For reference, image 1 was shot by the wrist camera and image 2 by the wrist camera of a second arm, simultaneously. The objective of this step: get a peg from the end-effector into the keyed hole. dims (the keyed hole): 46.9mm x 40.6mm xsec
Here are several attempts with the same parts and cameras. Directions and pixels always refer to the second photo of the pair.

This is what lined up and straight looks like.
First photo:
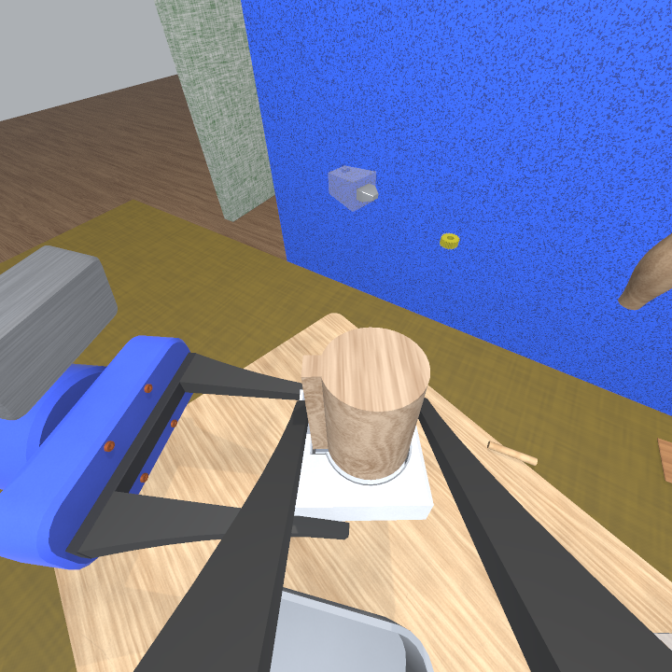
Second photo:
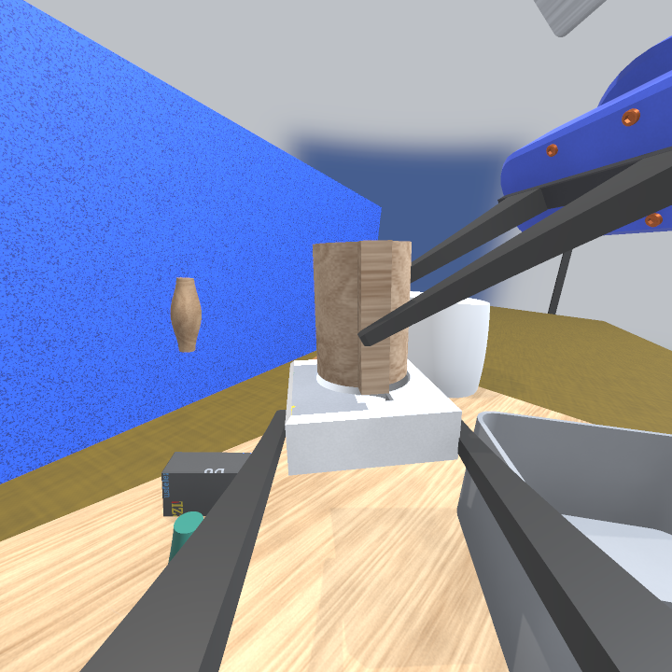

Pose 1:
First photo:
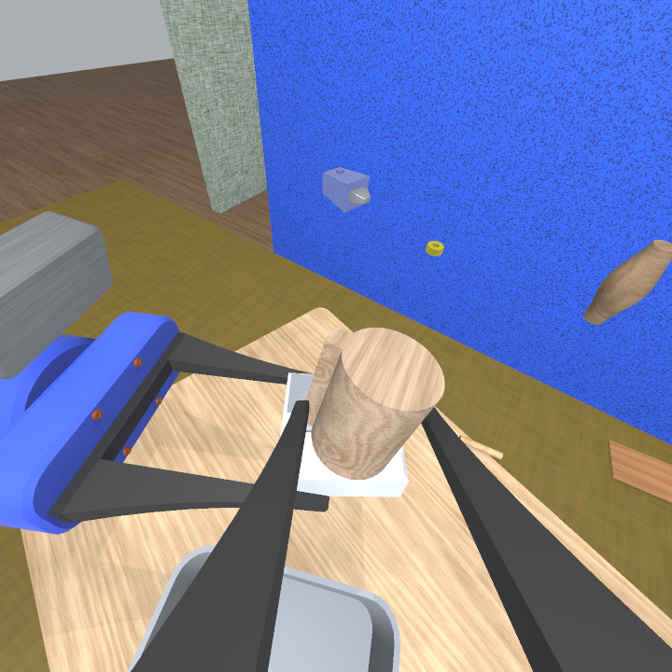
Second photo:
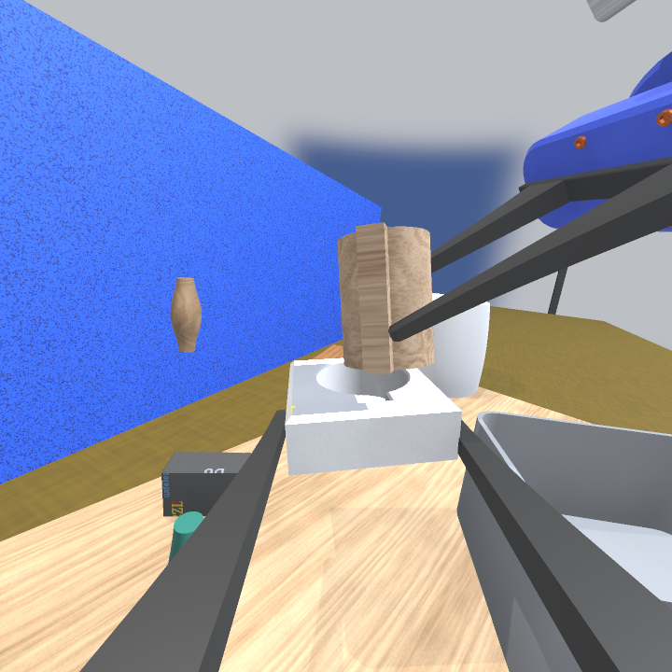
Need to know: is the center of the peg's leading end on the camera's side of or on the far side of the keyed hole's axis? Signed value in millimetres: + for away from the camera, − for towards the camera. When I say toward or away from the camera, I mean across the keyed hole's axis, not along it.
2.4
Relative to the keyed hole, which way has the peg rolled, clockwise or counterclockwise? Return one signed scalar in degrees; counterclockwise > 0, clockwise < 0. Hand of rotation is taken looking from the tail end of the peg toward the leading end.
-25
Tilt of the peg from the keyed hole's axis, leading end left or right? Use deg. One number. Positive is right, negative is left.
3

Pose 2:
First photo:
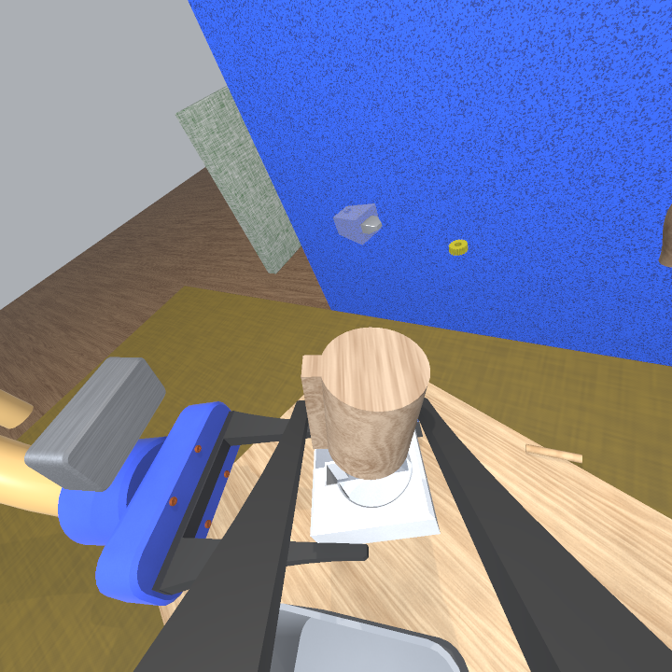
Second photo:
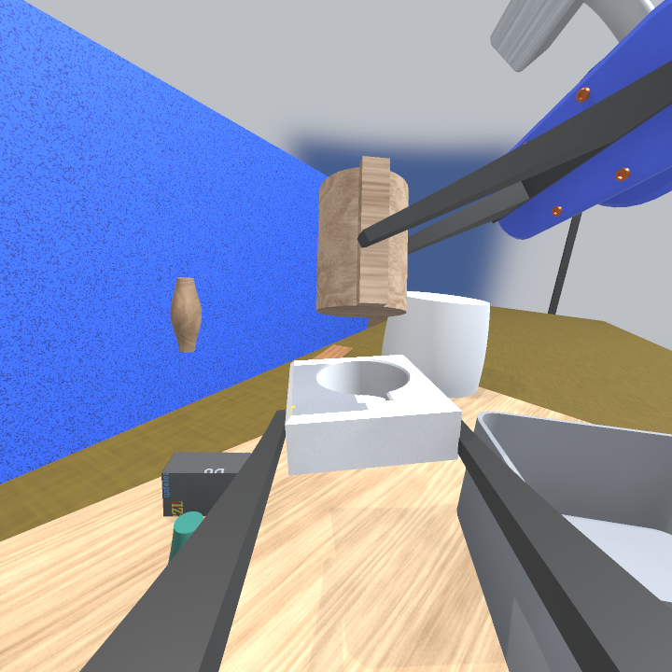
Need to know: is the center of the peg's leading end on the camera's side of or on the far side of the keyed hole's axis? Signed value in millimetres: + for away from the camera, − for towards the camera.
4.4
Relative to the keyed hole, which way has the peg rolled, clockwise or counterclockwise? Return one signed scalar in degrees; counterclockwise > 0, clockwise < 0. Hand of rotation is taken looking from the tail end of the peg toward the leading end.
-1
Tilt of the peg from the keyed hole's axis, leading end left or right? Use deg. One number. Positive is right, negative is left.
-1

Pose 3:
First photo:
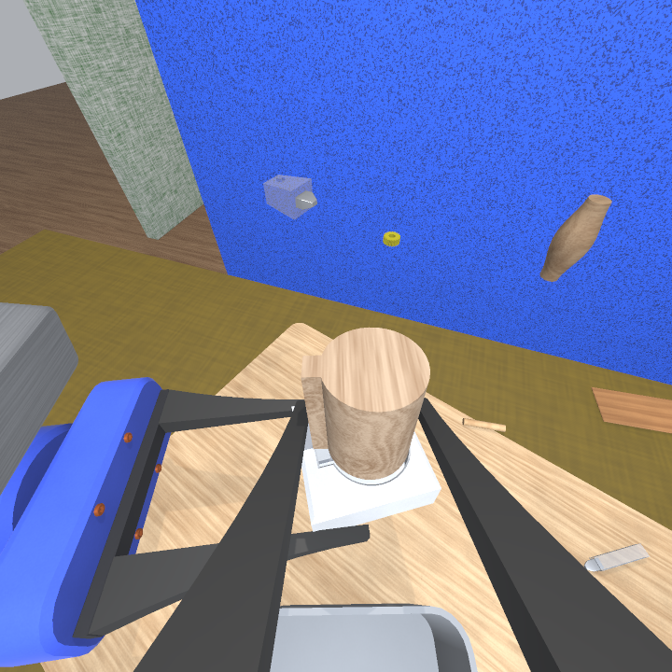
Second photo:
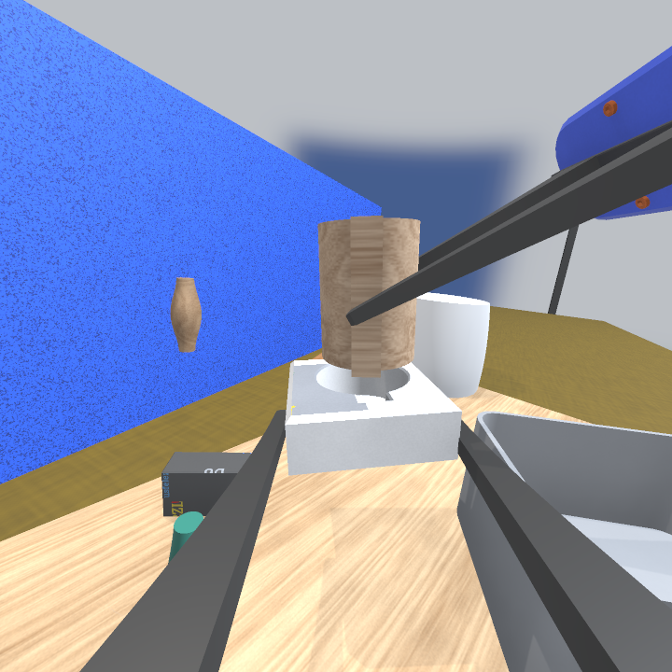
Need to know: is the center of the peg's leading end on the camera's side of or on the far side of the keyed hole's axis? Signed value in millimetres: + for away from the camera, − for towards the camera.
-1.2
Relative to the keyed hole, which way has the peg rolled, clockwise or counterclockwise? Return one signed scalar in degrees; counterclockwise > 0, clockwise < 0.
-13
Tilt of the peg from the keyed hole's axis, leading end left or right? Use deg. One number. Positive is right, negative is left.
0

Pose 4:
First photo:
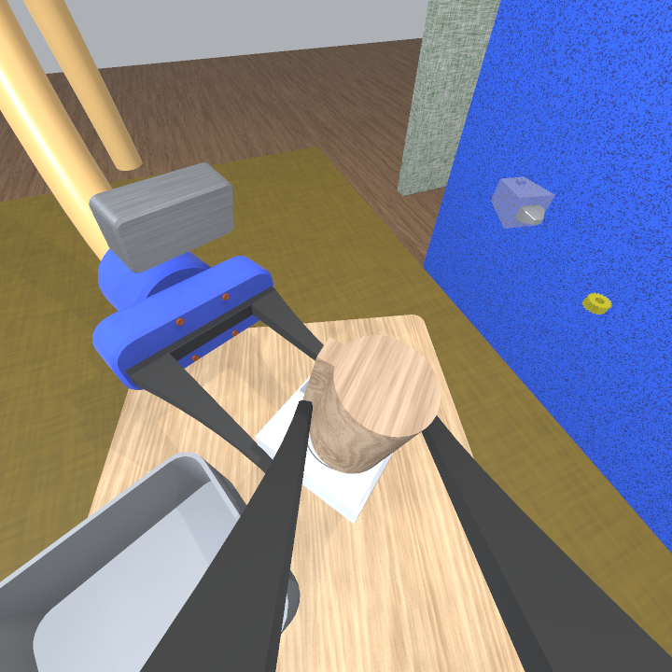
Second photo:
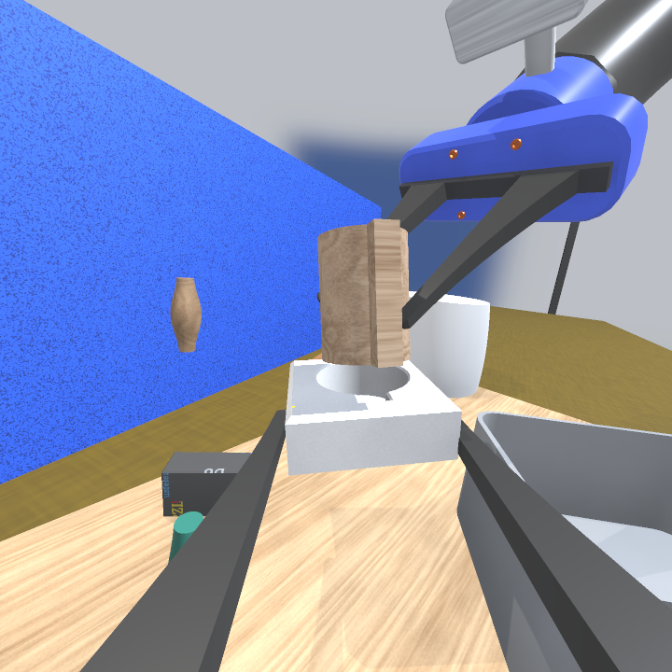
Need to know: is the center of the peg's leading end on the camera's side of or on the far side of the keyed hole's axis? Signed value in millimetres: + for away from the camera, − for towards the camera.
3.6
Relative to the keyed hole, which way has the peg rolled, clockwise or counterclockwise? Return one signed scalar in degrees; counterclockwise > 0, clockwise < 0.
9
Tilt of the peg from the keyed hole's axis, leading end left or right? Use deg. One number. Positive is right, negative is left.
2

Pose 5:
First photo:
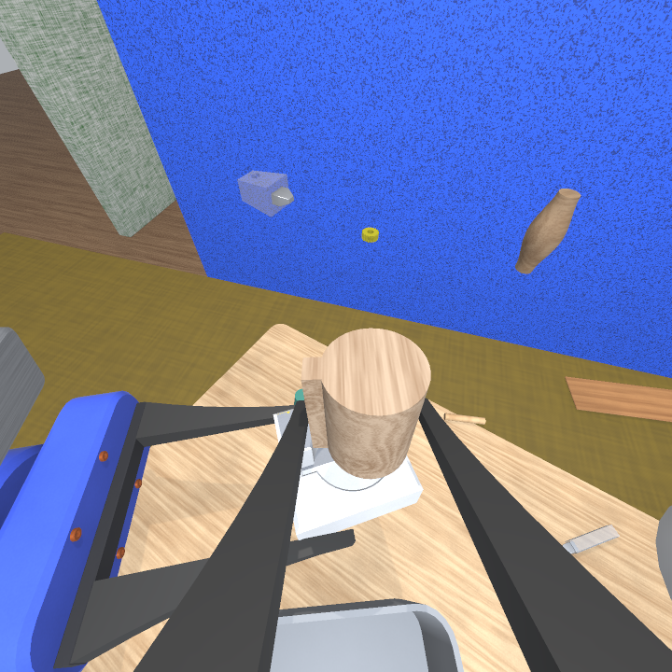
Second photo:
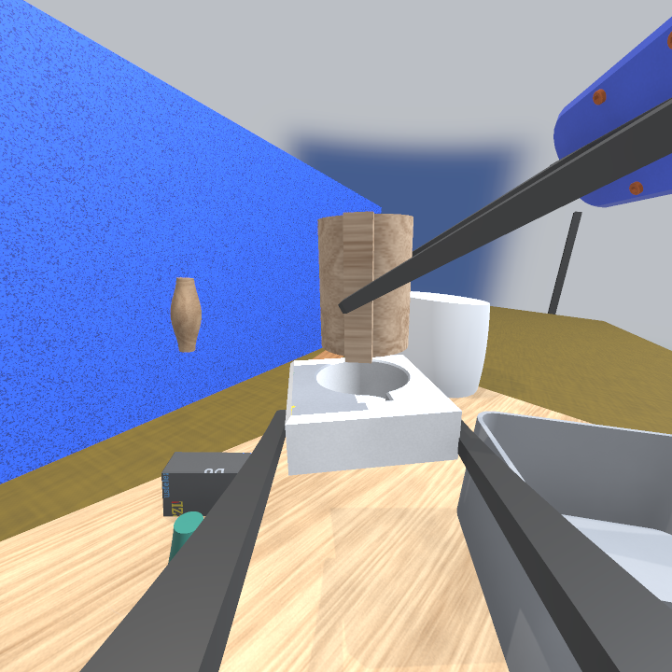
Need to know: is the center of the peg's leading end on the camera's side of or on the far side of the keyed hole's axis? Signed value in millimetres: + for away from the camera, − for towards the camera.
7.4
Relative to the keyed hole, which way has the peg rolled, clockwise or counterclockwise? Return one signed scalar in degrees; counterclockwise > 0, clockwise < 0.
-17
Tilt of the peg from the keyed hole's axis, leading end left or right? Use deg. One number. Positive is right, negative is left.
0
